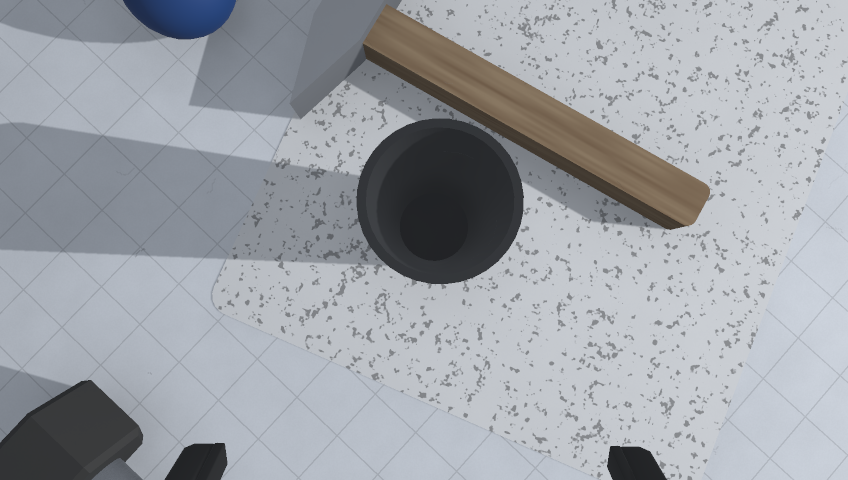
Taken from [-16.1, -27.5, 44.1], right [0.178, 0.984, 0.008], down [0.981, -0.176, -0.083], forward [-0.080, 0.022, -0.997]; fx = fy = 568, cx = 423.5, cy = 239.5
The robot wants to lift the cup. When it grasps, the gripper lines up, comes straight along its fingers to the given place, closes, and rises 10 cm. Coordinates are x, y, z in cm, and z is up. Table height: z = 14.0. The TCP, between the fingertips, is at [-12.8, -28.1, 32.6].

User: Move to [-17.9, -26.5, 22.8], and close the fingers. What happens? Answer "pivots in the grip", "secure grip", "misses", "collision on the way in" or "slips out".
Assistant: secure grip

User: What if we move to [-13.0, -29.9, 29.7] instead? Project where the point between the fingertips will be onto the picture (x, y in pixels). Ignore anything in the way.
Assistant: [343, 428]

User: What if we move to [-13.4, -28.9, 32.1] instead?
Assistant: [376, 425]

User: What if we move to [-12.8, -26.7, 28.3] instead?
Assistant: [470, 400]

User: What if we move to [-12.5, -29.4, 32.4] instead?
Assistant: [354, 479]

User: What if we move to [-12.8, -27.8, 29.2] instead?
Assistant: [427, 413]

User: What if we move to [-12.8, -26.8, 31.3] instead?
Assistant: [473, 425]
